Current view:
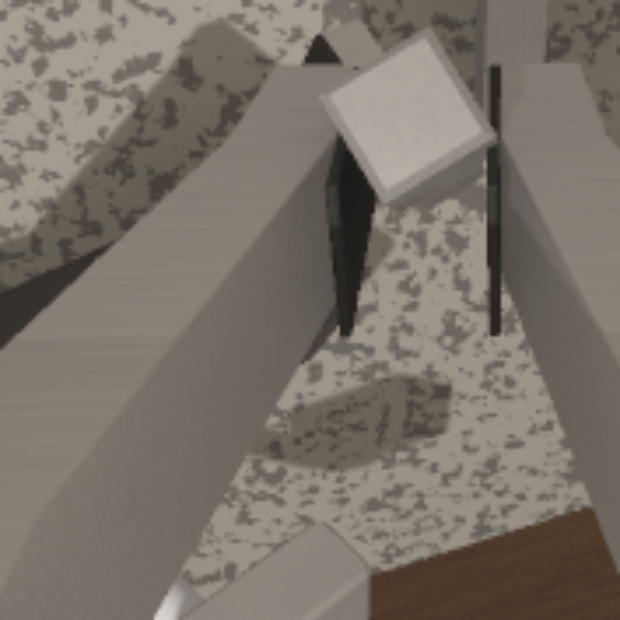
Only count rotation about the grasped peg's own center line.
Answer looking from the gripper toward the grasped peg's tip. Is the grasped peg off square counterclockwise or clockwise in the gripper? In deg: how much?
31 degrees counterclockwise
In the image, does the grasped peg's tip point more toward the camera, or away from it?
Away
